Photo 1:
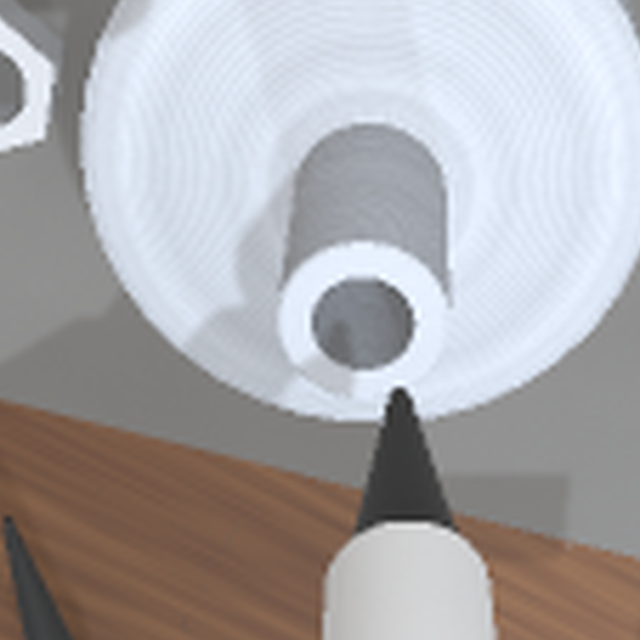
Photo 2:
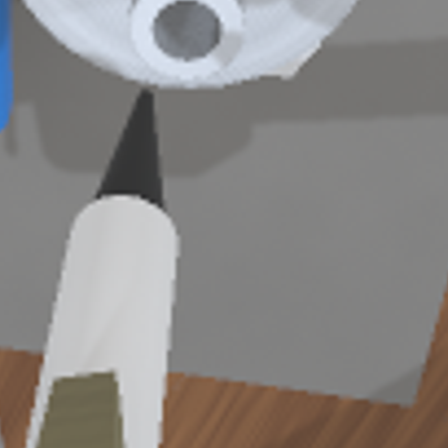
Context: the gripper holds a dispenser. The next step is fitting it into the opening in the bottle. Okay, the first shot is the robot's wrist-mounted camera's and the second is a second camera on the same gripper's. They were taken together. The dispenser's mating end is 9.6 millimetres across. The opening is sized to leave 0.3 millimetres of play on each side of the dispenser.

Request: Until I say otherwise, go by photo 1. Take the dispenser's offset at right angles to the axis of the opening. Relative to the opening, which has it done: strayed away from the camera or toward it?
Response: toward
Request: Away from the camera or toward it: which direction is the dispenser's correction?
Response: Away from the camera.
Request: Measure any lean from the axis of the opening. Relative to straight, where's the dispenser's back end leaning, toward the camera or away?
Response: It's leaning toward the camera.
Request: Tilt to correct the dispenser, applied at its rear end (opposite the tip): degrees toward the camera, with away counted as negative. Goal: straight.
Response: -2.3°
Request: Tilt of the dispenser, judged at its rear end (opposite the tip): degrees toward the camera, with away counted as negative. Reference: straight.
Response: 2.3°
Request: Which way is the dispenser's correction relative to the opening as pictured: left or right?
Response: Left
